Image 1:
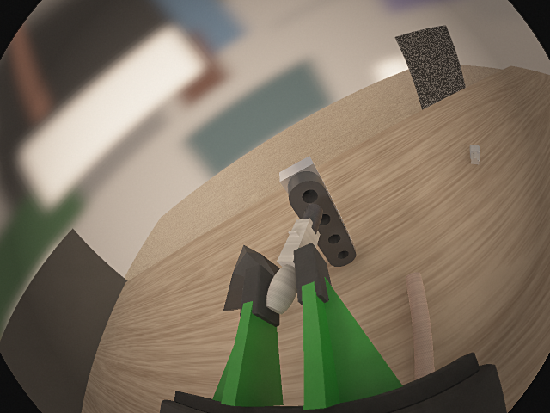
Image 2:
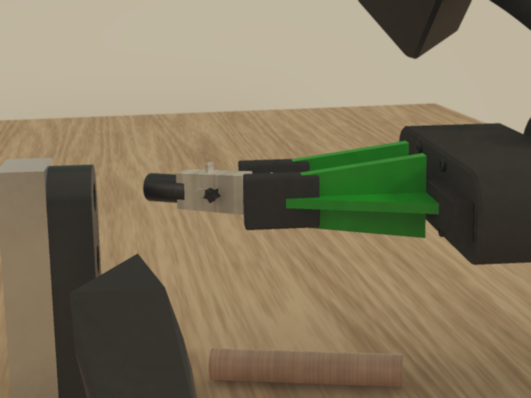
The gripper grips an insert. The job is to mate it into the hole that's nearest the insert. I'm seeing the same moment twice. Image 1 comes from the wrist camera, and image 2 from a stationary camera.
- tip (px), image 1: (314, 209)
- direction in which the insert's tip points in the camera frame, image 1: [0.39, -0.69, 0.61]
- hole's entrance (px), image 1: (310, 196)
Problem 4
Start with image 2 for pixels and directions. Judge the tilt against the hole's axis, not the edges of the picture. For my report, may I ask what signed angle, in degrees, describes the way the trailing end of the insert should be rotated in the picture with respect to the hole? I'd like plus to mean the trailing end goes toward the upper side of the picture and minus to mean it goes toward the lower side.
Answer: +5°
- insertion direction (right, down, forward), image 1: [0.00, -0.56, 0.83]
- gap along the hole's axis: 19.5 mm
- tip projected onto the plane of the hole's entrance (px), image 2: (94, 188)
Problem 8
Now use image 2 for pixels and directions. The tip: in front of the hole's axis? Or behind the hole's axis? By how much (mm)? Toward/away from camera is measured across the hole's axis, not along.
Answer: behind, 0.5 mm
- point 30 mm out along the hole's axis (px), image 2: (179, 194)
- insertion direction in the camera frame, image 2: [-1.00, 0.04, -0.08]
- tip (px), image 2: (149, 186)
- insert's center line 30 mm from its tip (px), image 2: (226, 191)
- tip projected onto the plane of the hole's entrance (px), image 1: (309, 192)
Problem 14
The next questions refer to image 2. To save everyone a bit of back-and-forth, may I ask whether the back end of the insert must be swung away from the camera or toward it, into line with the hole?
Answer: Away
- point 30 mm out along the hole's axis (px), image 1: (318, 225)
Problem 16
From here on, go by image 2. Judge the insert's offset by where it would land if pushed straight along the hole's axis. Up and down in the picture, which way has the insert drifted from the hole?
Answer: Up
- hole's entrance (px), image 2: (94, 197)
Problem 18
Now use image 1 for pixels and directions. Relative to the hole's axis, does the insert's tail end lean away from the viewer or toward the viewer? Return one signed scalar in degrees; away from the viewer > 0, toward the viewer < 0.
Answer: 6
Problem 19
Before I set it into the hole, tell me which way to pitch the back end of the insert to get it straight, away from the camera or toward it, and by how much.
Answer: Toward the camera by 6°
